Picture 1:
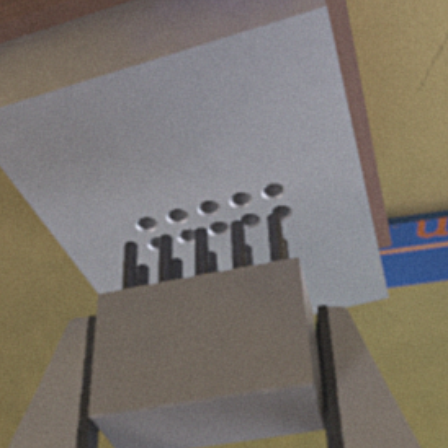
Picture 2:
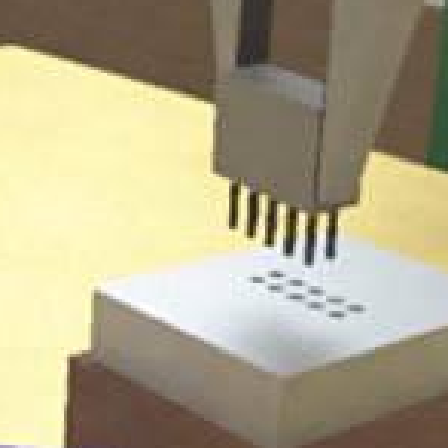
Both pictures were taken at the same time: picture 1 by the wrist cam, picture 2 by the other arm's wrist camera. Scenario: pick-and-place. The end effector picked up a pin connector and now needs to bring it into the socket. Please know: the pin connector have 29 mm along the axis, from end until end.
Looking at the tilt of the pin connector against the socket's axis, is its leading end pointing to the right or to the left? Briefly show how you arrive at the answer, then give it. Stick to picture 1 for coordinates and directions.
Leading end at [206, 244]
20 mm back along its center line: [208, 362]
If it were straight, that would be at [214, 366]
The difference has a component of 5.4 px to the left
At about 7.95 px/mm, that's 5.4 / 7.95 = 0.7 mm
Its tail end leans asin(0.7 / 20) = 2° that way, so its leading end points to the right
=> Right

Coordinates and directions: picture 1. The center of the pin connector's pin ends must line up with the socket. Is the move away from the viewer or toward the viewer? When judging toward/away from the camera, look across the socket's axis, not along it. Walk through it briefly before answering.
Picture 1: leading end at [206, 244], socket at [213, 218]
Picture 2: leading end at [280, 242], socket at [306, 294]
Let g be the gap along the axis, d the offset away from picture 1's camera, and s the offset to the right in picture 1
s ≈ -1.4 mm
In picture 1 it looks 3.4 mm out along the axis: 0.75 g + 0.66 d + 0.01 s = 3.4
In picture 2 it looks -5.4 mm across the axis (right is positive): 0.84 d - 0.54 s = -5.4
Solving: g = 11.0 mm, d = -7.3 mm
=> Away

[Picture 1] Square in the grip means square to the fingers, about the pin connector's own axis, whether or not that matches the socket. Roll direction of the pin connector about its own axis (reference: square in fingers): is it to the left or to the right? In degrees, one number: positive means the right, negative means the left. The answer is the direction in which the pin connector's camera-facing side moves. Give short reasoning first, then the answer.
Across its leading end, its midline runs from [130, 258] to [284, 229]
Square in the fingers, that would run from [127, 248] to [285, 239]
So it's rolled about 11° to the left
=> -11

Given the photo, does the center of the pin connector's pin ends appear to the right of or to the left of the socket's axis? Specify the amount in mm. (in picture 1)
Left, 1.4 mm

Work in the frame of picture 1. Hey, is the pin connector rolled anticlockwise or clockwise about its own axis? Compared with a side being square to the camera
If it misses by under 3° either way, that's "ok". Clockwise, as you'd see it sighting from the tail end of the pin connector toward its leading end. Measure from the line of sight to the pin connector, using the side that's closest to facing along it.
Anticlockwise

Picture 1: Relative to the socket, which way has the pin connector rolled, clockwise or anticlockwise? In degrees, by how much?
Clockwise, 3°

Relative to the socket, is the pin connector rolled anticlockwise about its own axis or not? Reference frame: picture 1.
No

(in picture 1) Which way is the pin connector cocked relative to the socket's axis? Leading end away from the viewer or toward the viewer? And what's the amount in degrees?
Away, 3°
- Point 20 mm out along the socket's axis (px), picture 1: [222, 325]
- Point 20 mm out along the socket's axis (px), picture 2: [316, 188]
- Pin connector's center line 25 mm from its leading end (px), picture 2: [289, 106]
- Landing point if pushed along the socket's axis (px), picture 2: [275, 301]
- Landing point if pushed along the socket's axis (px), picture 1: [201, 186]

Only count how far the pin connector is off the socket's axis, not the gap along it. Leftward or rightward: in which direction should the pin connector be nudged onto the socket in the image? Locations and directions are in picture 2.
Rightward

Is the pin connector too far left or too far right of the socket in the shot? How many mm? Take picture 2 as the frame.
Left, 5.4 mm

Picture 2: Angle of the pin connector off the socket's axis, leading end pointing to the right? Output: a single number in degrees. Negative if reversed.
1
